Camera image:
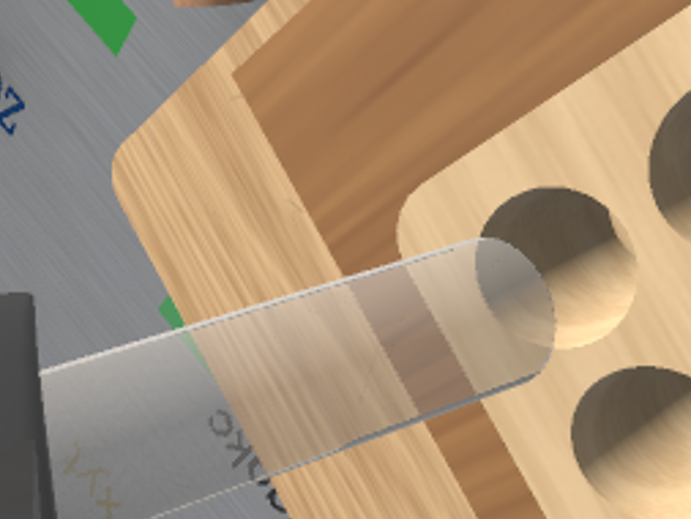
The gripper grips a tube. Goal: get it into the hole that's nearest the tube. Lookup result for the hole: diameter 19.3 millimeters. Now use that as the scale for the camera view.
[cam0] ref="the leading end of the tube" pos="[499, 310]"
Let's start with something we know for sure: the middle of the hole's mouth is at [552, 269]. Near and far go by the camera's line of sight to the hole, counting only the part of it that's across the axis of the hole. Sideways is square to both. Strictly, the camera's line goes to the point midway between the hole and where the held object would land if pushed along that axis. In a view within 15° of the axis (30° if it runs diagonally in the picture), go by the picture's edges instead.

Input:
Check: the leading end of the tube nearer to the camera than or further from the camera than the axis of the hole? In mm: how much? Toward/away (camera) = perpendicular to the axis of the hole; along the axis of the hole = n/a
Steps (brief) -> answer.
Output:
Tip at [499, 310], hole at [552, 269]
Gap along the axis ≈ 4.4 mm
Pushed straight in, it lands at [518, 300]
Its miss has a component of 45.1 px further from the camera
Scale that way ≈ 7.92 px/mm
Offset = 45.1 / 7.92 = 5.7 mm
Answer: further, 5.7 mm
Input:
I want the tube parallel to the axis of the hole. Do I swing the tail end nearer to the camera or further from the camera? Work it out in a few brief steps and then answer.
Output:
Tip at [499, 310]
50 mm back along its center line: [134, 433]
If it were straight, that would be at [224, 454]
The difference has a component of 83.5 px further from the camera
At about 6.81 px/mm, that's 83.5 / 6.81 = 12.3 mm
Its tail end leans asin(12.3 / 50) = 14° that way, so its tip points nearer to the camera
Answer: nearer
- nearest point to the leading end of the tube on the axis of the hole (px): [533, 278]
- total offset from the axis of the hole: 5.9 mm
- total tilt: 16°
